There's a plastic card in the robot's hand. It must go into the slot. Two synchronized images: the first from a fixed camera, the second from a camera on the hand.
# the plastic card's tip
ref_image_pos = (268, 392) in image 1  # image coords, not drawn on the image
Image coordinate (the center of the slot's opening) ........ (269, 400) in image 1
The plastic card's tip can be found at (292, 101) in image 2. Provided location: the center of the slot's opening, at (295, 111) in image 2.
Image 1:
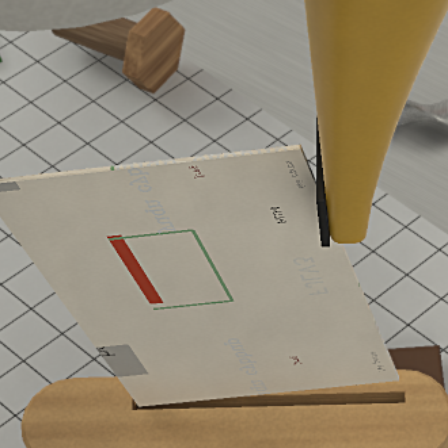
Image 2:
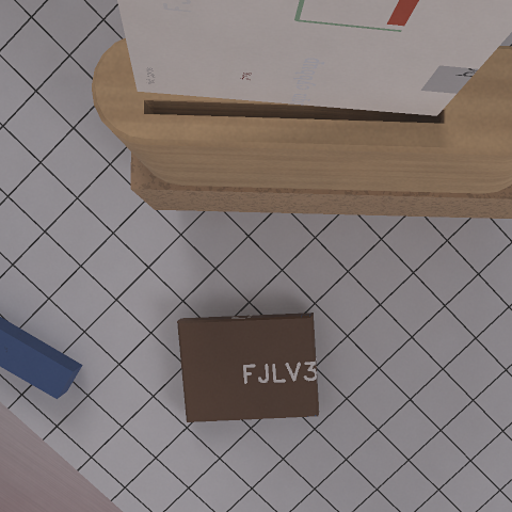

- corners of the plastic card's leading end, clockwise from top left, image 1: (145, 402), (392, 377), (392, 381), (145, 406)
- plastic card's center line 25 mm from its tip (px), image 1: (236, 336)
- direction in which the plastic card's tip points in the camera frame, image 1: [0.14, 0.44, 0.89]
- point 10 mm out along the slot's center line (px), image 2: (291, 94)
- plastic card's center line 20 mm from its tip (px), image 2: (304, 65)
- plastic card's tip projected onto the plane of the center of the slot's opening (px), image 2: (294, 109)
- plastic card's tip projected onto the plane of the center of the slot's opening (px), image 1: (270, 401)
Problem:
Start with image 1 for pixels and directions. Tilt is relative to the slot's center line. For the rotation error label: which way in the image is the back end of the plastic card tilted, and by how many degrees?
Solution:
Left, 9.3°
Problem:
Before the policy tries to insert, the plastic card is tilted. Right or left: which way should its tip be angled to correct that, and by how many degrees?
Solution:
Left, 9.3 degrees
